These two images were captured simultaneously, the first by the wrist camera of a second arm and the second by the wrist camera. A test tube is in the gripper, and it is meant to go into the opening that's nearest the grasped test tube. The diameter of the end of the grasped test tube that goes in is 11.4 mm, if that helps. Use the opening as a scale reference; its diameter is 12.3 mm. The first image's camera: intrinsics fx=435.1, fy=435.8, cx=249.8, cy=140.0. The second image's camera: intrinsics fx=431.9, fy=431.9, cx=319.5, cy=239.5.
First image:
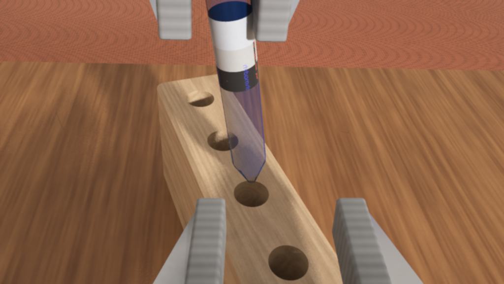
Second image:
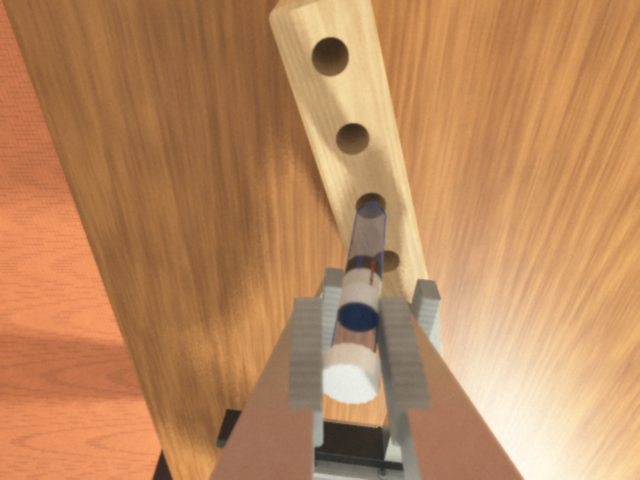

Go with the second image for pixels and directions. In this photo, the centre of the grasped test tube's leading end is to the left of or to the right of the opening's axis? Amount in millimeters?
Right, 0.9 mm
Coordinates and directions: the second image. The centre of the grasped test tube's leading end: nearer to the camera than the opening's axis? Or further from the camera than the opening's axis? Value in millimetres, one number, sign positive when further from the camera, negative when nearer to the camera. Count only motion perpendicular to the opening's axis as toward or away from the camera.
-3.0
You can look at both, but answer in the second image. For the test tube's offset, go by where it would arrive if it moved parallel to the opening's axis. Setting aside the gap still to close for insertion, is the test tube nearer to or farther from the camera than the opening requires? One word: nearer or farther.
nearer
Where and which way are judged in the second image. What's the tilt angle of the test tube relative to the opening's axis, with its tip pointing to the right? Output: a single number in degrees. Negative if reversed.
+9
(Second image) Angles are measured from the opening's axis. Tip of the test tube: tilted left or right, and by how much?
Right by 9°
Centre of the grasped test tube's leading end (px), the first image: (251, 180)
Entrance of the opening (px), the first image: (251, 193)
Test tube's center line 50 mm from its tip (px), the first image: (235, 55)
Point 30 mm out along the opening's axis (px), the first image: (258, 126)
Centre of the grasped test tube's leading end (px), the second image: (372, 203)
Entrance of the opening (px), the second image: (370, 206)
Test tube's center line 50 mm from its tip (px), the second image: (361, 286)
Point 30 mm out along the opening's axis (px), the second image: (379, 250)
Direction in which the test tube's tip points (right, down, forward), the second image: [0.16, -0.56, 0.81]
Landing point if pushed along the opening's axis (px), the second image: (371, 199)
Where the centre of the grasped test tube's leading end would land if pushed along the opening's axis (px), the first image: (250, 186)
